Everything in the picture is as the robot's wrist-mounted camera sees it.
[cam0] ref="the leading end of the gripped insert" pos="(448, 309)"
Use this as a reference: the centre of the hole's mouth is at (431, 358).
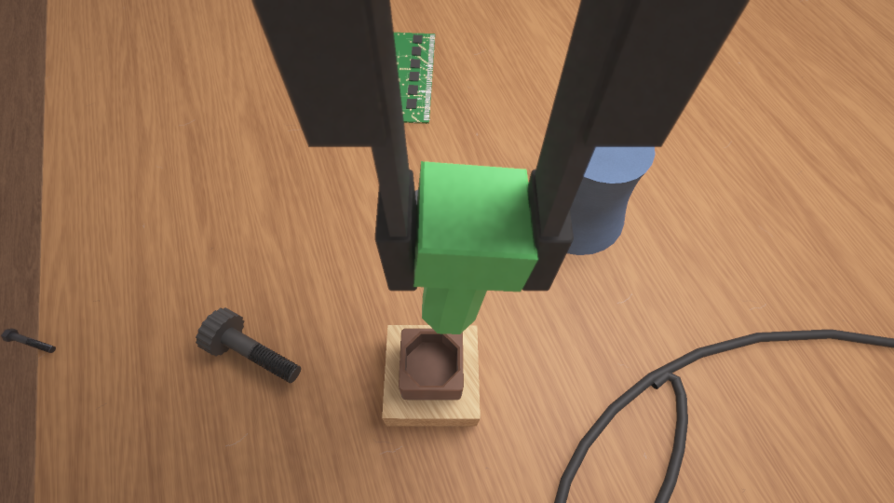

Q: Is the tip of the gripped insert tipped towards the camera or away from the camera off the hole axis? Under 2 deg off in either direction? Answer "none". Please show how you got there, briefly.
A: Tip at (448, 309)
50 mm back along its center line: (467, 238)
If it were straight, that would be at (452, 247)
The difference has a component of 10.0 px away from the camera
At about 2.87 px/mm, that's 10.0 / 2.87 = 3.5 mm
Its back end leans asin(3.5 / 50) = 4° that way, so its tip points towards the camera
Answer: towards
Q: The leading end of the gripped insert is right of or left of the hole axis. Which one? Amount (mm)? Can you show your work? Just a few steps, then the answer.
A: Tip at (448, 309), hole at (431, 358)
Gap along the axis ≈ 39.7 mm
Pushed straight in, it lands at (446, 340)
Its miss has a component of 14.7 px right
Scale that way ≈ 2.17 px/mm
Offset = 14.7 / 2.17 = 6.8 mm
Answer: right, 6.8 mm
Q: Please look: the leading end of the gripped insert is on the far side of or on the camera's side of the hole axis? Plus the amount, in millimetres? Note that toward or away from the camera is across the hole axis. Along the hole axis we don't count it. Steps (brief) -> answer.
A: Tip at (448, 309), hole at (431, 358)
Gap along the axis ≈ 39.7 mm
Pushed straight in, it lands at (446, 340)
Its miss has a component of 18.1 px away from the camera
Scale that way ≈ 2.12 px/mm
Offset = 18.1 / 2.12 = 8.5 mm
Answer: far side, 8.5 mm
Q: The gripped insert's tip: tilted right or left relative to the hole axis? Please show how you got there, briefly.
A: Tip at (448, 309)
50 mm back along its center line: (467, 238)
If it were straight, that would be at (452, 247)
The difference has a component of 15.6 px right
At about 3.29 px/mm, that's 15.6 / 3.29 = 4.7 mm
Its back end leans asin(4.7 / 50) = 5° that way, so its tip points left
Answer: left
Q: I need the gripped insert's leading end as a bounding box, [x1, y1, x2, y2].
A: [421, 285, 475, 334]
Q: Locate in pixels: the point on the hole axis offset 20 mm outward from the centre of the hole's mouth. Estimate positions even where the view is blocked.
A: (431, 345)
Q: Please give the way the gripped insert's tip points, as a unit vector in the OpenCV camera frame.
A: [-0.12, 0.53, 0.84]
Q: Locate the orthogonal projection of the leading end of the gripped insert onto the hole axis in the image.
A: (430, 329)
